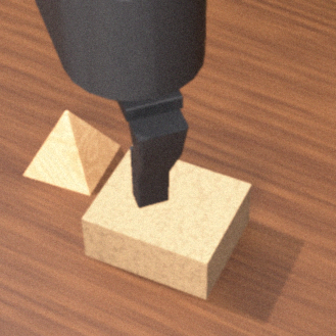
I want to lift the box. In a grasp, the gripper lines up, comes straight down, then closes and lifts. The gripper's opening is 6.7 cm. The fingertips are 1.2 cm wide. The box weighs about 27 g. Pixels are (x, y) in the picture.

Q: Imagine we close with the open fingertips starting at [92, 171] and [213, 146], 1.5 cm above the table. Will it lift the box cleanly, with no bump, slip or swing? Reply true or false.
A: false
